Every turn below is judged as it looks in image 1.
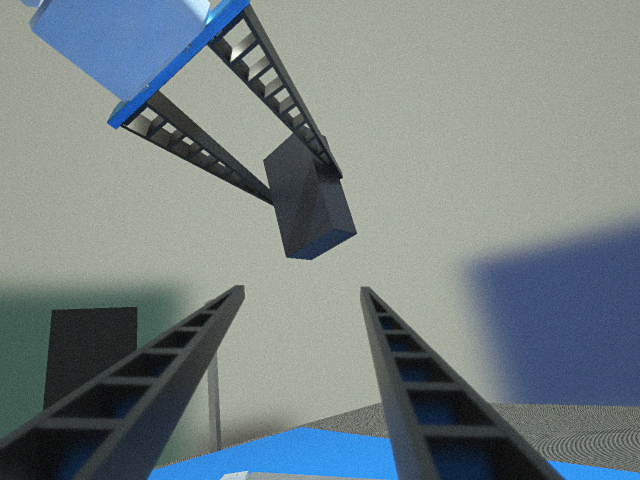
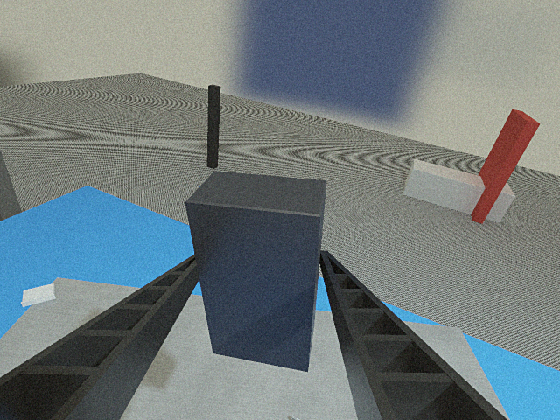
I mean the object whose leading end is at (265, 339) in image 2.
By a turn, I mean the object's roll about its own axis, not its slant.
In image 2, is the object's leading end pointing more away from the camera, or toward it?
Away
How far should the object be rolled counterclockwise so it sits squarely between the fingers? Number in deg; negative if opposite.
-10.5
